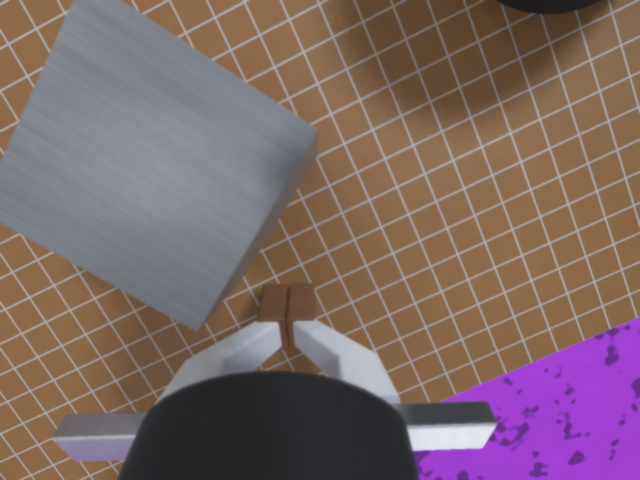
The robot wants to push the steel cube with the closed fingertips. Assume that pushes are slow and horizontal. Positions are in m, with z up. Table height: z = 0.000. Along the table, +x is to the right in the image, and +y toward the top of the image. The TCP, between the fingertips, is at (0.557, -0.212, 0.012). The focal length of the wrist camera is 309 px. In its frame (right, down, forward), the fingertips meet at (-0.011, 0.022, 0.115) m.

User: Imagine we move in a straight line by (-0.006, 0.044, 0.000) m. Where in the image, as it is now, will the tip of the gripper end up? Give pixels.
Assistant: (270, 177)

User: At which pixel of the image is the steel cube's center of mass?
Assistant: (194, 175)

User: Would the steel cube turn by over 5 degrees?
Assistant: Yes

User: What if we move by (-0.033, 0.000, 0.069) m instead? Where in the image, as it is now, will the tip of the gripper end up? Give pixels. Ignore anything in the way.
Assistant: (34, 458)
